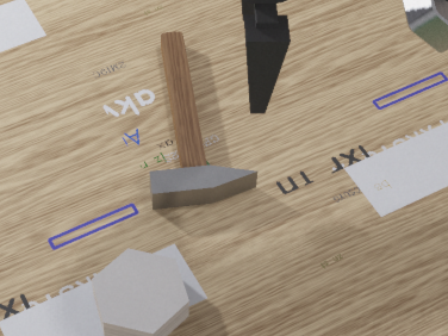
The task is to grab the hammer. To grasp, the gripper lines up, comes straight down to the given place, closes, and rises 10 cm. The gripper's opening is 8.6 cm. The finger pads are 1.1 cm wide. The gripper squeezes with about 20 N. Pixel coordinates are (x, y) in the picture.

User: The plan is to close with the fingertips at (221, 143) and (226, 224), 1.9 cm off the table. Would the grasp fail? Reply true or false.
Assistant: false
